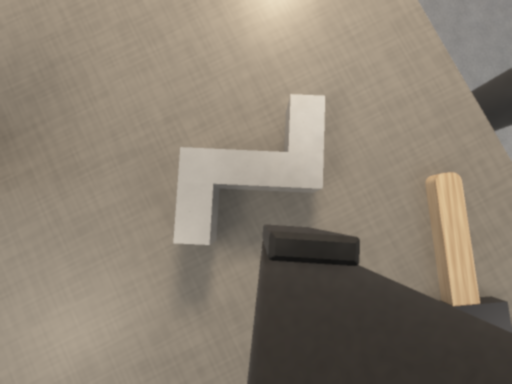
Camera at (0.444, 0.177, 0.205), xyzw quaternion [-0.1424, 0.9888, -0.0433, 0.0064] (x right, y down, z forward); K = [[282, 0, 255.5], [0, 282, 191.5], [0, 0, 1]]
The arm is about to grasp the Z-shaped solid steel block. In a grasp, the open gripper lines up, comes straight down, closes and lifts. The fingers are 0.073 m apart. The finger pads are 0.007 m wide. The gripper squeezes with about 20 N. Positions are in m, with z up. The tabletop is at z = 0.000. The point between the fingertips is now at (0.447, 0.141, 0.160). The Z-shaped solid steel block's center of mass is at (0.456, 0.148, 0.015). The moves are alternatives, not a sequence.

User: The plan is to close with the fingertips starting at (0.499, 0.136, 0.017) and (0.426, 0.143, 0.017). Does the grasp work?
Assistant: No

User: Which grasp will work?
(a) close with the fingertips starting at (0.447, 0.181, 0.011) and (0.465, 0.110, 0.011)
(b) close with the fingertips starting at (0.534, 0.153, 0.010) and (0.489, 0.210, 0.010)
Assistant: (a)
